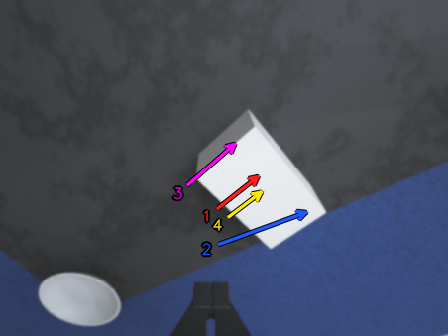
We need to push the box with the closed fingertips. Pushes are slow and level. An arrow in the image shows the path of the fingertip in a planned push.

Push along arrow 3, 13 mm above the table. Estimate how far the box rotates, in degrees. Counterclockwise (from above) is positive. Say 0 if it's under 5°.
-40
